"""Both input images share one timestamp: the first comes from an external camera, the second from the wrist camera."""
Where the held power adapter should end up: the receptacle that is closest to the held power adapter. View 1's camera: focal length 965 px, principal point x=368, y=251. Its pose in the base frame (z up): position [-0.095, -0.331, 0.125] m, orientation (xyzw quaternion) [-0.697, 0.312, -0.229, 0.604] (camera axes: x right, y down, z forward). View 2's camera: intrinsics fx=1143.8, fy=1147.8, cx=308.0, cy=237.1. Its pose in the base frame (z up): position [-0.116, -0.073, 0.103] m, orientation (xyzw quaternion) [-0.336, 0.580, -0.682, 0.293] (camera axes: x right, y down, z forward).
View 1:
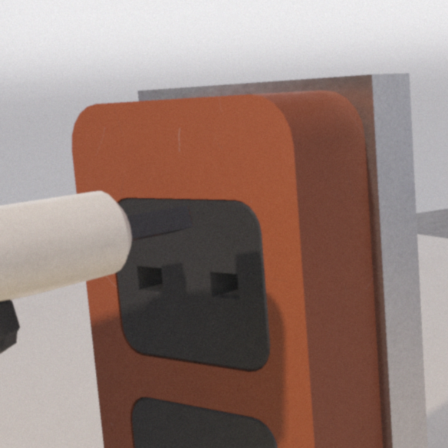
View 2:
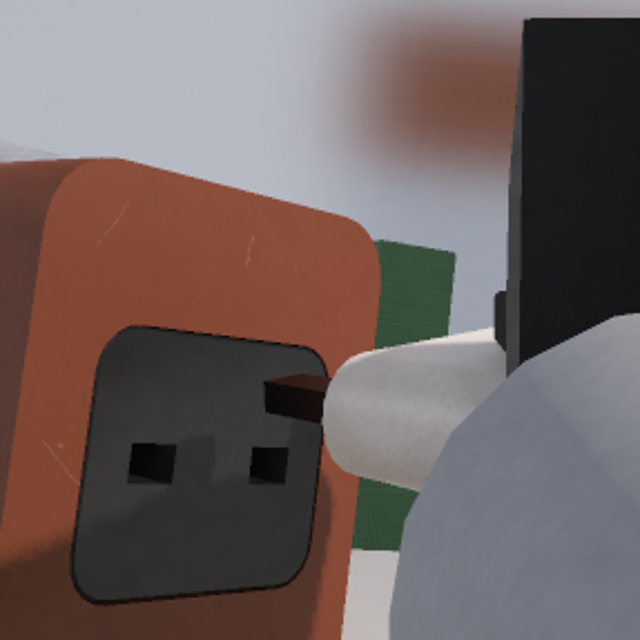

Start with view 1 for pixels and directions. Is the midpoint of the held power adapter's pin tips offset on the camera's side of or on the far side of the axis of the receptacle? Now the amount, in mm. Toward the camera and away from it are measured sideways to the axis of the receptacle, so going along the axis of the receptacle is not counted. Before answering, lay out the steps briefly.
View 1: leading end at x=148, y=229, receptacle at x=186, y=282
View 2: leading end at x=344, y=378, receptacle at x=213, y=465
Let g be the gap along the axis, d the offset away from view 1's camera, and s the offset downward in view 1
s ≈ -12.1 mm
In view 1 it looks 4.2 mm out along the axis: 0.73 g + 0.68 d + 0.03 s = 4.2
In view 2 it looks 14.5 mm out along the axis: 0.69 g - 0.68 d + 0.25 s = 14.5
Solving: g = 15.6 mm, d = -10.0 mm
=> camera's side, 10.0 mm
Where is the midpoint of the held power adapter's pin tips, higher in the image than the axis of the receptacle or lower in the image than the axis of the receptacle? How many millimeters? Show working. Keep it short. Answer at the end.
Leading end at x=148, y=229, receptacle at x=186, y=282
Gap along the axis ≈ 15.6 mm
Pushed straight in, it lands at x=205, y=218
Its miss has a component of 58.0 px up in the image
Scale that way ≈ 4.8 px/mm
Offset = 58.0 / 4.8 = 12.1 mm
=> higher, 12.1 mm
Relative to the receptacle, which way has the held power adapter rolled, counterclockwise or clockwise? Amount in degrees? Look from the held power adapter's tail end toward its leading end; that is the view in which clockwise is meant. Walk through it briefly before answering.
Across its leading end, its midline runs from x=146, y=219 to x=151, y=239
Matched to the receptacle, that would run from x=147, y=219 to x=149, y=239
So it's rolled about 13° counterclockwise
=> counterclockwise, 13 deg
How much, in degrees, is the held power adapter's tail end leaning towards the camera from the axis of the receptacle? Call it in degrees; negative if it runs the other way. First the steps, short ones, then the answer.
If it were straight, the held power adapter would be seen about 48° from end-on
It's seen about 55° from end-on
Its tail end leans 55 - 48 = 7° away from the camera, so its leading end points towards the camera
=> -7
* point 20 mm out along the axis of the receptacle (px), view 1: x=112, y=302
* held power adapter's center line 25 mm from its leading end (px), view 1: x=30, y=252
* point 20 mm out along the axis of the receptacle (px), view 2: x=320, y=489
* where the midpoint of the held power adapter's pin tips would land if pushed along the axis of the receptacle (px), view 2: x=262, y=368
